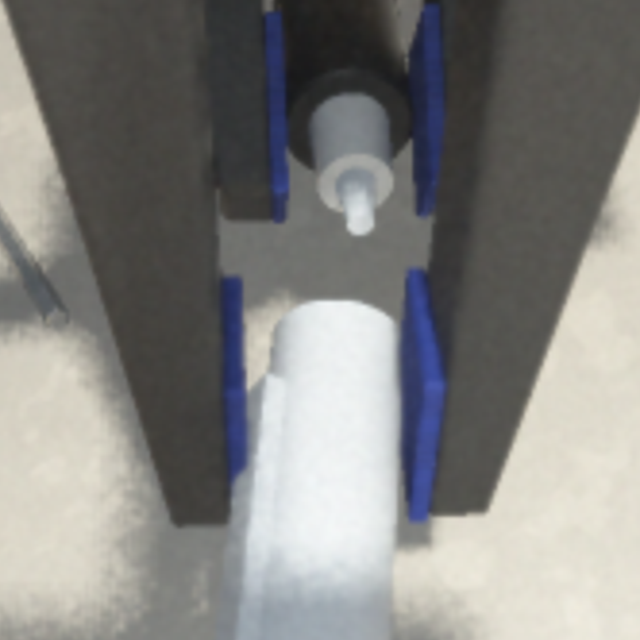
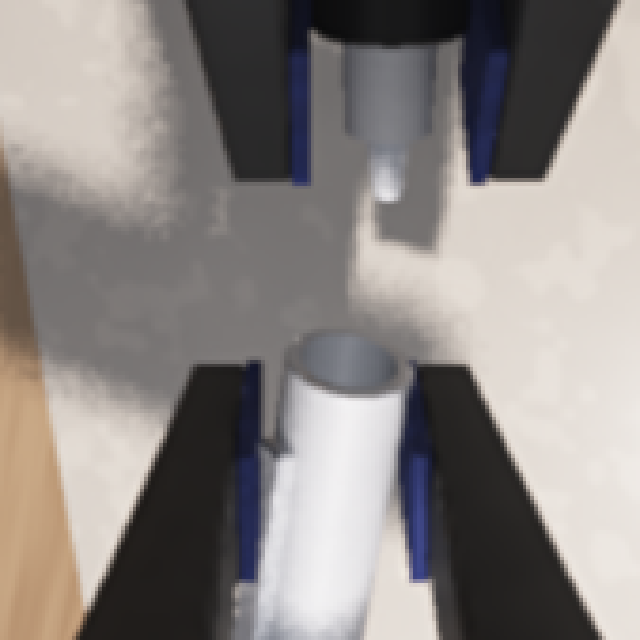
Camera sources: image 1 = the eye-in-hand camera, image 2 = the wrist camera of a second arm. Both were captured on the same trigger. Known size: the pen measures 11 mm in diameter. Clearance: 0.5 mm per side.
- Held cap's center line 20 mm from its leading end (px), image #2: (327, 494)
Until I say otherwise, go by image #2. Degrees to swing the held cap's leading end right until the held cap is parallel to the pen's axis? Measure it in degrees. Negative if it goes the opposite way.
-7.7
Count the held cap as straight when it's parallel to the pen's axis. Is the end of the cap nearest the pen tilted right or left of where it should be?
right
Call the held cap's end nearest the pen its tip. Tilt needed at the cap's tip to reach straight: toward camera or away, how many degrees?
Away, 4.9°
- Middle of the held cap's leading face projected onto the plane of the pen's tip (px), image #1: (326, 220)
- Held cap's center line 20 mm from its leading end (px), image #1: (326, 484)
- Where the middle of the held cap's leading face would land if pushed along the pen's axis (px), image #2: (350, 198)
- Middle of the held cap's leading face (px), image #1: (337, 341)
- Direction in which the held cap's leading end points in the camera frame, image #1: [0.10, -0.84, 0.53]
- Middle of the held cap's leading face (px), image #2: (349, 360)
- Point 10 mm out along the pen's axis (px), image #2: (386, 273)
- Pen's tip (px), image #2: (387, 195)
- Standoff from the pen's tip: 21.1 mm
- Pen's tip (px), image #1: (360, 225)
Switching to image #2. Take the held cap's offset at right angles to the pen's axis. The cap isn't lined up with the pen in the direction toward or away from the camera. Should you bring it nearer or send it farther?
Farther
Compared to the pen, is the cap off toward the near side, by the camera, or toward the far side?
Toward the near side, 1.2 mm.
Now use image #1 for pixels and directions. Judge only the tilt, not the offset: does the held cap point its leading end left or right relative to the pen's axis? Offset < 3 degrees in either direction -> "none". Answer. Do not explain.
Right
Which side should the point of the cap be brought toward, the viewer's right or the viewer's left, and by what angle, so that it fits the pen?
The viewer's left, 8.1°
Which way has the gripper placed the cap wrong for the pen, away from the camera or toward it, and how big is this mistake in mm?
Toward the camera, 1.5 mm.
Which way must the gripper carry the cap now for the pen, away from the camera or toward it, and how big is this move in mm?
Away from the camera, 1.5 mm.
